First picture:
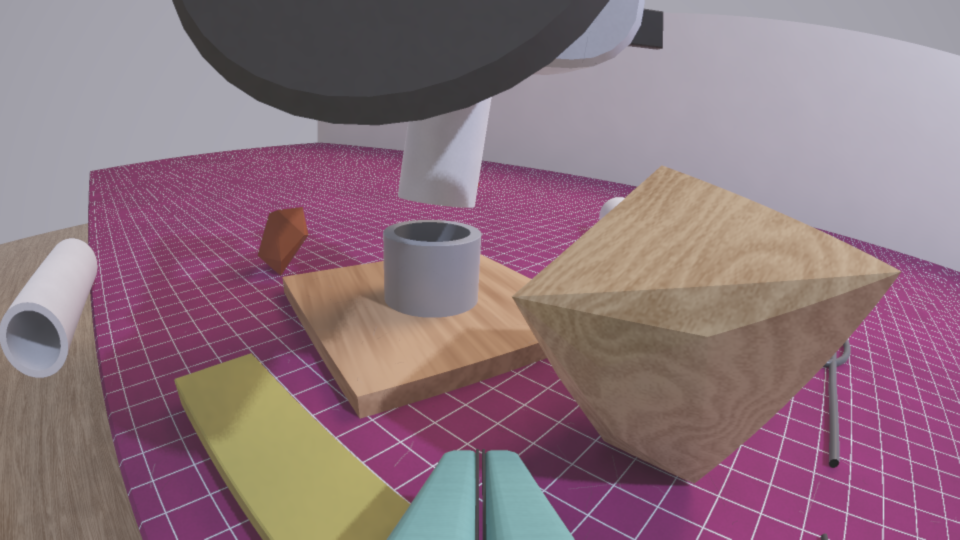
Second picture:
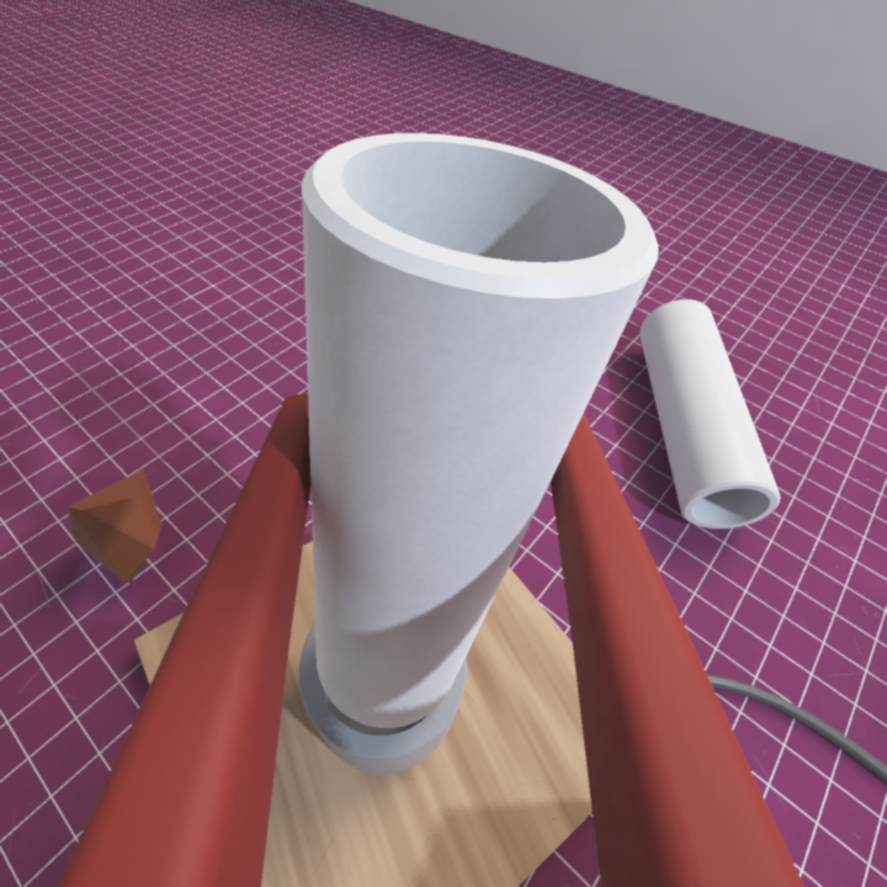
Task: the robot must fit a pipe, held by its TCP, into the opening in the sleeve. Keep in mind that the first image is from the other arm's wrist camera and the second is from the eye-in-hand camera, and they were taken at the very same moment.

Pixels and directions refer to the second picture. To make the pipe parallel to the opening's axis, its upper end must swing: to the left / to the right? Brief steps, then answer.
Tip at (388, 650)
50 mm back along its center line: (412, 535)
If it were straight, that would be at (382, 561)
The difference has a component of 32.9 px to the right
At about 5.83 px/mm, that's 32.9 / 5.83 = 5.6 mm
Its upper end leans asin(5.6 / 50) = 6° that way, so its tip points to the left
Answer: left
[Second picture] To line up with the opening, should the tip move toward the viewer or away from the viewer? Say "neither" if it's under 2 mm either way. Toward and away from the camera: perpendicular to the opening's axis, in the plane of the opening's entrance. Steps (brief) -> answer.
The second picture: tip at (388, 650), opening at (383, 661)
The first picture: tip at (436, 200), opening at (432, 231)
Let g be the gap along the axis, d the offset away from the second picture's camera, and s the offset to the right in the second picture
s ≈ 1.3 mm
In the second picture it looks 2.3 mm out along the axis: 0.26 g + 0.96 d - 0.02 s = 2.3
In the first picture it looks 13.5 mm out along the axis: 0.97 g + 0.26 d + 0.01 s = 13.5
Solving: g = 14.3 mm, d = -1.4 mm
Answer: neither
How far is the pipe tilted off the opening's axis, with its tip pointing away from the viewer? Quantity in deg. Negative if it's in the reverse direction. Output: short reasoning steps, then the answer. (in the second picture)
Tip at (388, 650)
50 mm back along its center line: (412, 535)
If it were straight, that would be at (382, 561)
The difference has a component of 23.9 px away from the viewer
At about 5.31 px/mm, that's 23.9 / 5.31 = 4.5 mm
Its upper end leans asin(4.5 / 50) = 5° that way, so its tip points toward the viewer
Answer: -5
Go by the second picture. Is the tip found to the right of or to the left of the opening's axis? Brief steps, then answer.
Tip at (388, 650), opening at (383, 661)
Gap along the axis ≈ 14.3 mm
Pushed straight in, it lands at (389, 667)
Its miss has a component of 5.1 px to the right
Scale that way ≈ 3.79 px/mm
Offset = 5.1 / 3.79 = 1.3 mm
Answer: right
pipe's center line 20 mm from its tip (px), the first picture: (442, 155)
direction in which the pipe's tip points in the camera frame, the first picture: [-0.15, 0.96, 0.23]
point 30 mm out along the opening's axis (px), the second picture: (380, 623)
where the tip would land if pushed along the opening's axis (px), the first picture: (435, 232)
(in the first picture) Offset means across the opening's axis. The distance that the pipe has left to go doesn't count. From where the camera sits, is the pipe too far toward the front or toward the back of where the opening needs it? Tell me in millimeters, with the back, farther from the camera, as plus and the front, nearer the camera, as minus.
-1.4 mm
